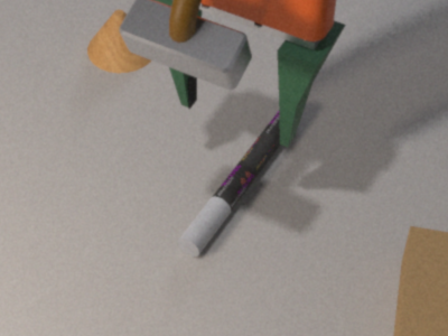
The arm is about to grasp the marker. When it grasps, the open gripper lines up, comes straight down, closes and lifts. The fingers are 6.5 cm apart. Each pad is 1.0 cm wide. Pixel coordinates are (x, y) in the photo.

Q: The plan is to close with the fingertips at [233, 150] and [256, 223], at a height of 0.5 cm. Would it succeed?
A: Yes.
